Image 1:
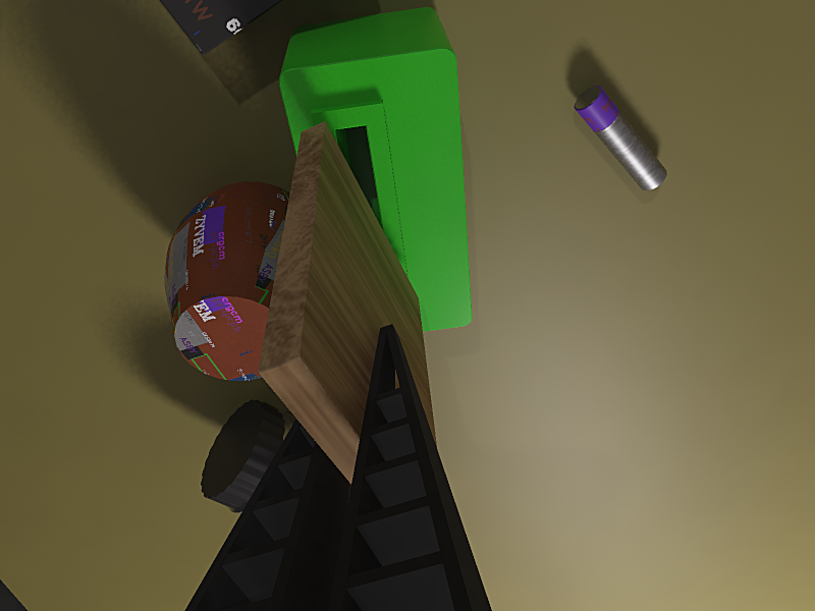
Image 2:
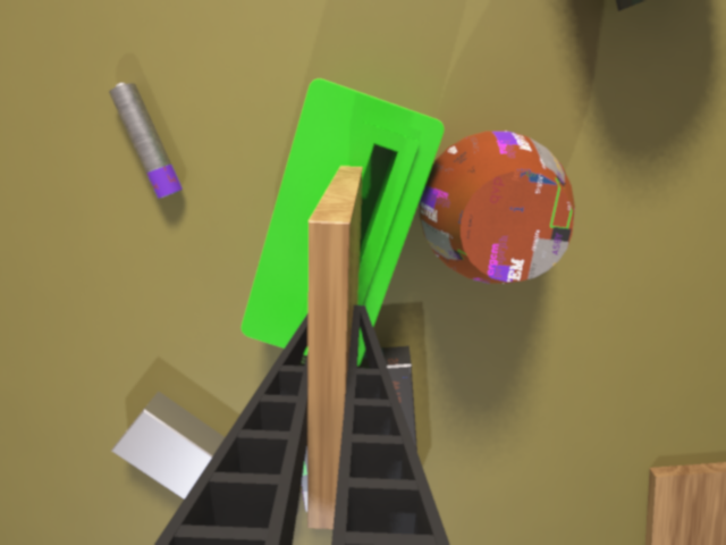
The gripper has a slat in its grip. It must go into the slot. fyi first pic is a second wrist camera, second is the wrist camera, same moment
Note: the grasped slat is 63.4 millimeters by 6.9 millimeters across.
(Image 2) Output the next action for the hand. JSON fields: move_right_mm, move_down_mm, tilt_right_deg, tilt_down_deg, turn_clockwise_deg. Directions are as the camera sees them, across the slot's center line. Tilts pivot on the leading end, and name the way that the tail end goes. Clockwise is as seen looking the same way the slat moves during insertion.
{"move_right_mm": 2.1, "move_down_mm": -6.2, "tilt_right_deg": 0, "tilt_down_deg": 0, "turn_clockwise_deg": 16}
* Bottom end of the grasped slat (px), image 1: (365, 223)
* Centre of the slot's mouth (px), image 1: (368, 229)
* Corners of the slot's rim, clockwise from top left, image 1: (335, 130), (365, 125), (395, 309), (371, 313)
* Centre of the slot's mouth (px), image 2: (355, 239)
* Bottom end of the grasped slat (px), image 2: (348, 261)
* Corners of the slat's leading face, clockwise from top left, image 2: (340, 166), (362, 167), (356, 348), (336, 347)
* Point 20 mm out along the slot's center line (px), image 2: (353, 253)
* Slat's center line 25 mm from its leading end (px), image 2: (344, 285)
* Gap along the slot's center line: 6.8 mm
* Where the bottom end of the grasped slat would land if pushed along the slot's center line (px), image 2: (349, 256)
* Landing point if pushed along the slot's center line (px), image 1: (365, 211)
